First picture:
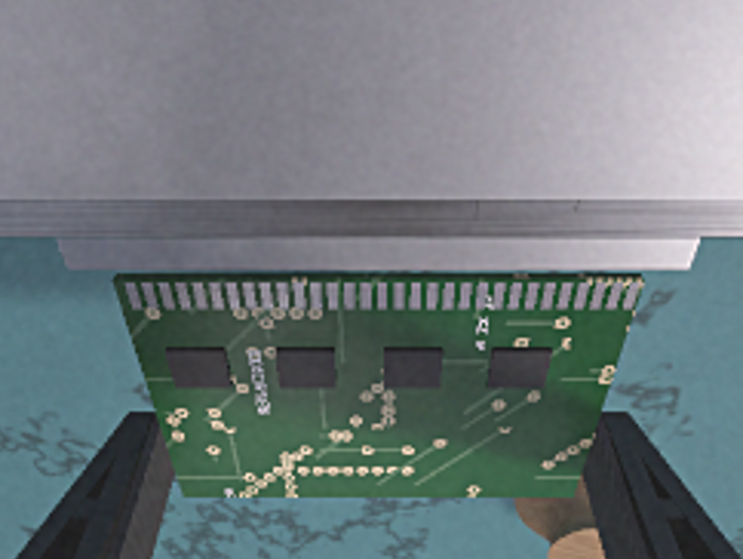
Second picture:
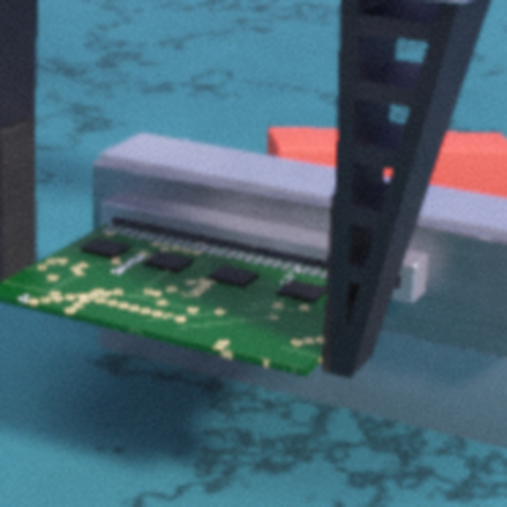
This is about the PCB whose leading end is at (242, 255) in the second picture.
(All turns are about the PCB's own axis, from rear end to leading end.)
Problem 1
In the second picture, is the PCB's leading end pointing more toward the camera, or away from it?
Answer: away
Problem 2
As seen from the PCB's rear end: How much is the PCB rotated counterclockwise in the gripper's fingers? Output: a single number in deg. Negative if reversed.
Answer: 0
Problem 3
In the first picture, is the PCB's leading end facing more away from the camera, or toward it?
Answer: toward
